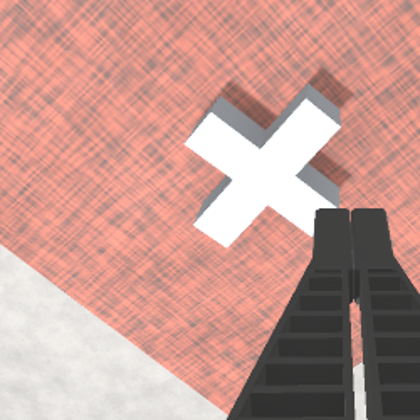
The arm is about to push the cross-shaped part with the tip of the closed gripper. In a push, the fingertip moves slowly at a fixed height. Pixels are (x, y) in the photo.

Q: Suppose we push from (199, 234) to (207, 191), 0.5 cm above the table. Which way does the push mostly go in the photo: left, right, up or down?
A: up

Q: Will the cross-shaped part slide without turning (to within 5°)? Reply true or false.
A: false
